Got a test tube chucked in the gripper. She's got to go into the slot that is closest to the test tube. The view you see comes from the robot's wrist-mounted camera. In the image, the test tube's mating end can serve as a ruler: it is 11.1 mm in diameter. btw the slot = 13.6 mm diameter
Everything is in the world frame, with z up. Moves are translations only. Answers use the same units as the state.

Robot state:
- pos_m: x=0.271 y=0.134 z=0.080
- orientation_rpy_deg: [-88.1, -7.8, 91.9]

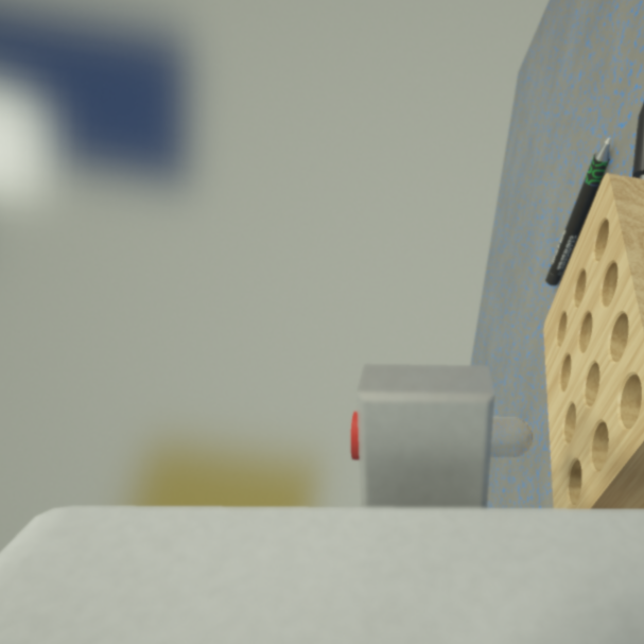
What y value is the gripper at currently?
0.134 m

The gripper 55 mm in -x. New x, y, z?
x=0.216 y=0.134 z=0.080
